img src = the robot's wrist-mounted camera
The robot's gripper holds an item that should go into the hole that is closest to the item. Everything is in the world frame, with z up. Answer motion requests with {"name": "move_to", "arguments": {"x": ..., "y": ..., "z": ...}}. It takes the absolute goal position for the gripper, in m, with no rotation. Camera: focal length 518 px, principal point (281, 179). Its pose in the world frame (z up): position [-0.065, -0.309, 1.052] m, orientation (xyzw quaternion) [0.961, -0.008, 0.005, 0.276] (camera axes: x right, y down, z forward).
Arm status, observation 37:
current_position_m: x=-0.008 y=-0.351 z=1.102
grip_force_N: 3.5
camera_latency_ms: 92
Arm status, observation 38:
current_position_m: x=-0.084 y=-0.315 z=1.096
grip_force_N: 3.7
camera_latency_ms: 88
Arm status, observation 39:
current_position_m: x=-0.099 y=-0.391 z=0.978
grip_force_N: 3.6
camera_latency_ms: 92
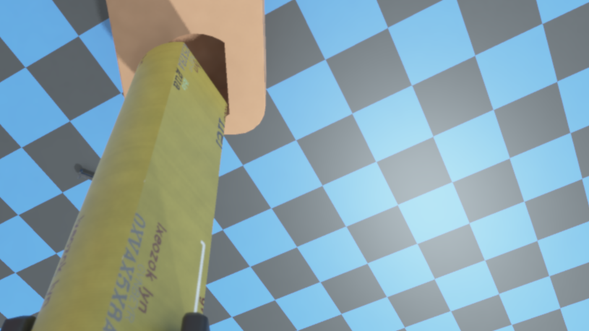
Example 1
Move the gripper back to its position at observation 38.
{"name": "move_to", "arguments": {"x": -0.084, "y": -0.315, "z": 1.096}}
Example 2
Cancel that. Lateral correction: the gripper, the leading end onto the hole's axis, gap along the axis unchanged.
{"name": "move_to", "arguments": {"x": -0.095, "y": -0.394, "z": 0.978}}
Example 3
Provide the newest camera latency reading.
92 ms
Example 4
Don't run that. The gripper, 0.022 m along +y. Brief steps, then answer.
Now at x=-0.099 y=-0.391 z=0.978
Move by x=0.000 y=0.022 z=0.000
x: -0.099 + 0.000 = -0.099
y: -0.391 + 0.022 = -0.369
z: 0.978 + 0.000 = 0.978
Answer: {"name": "move_to", "arguments": {"x": -0.099, "y": -0.369, "z": 0.978}}
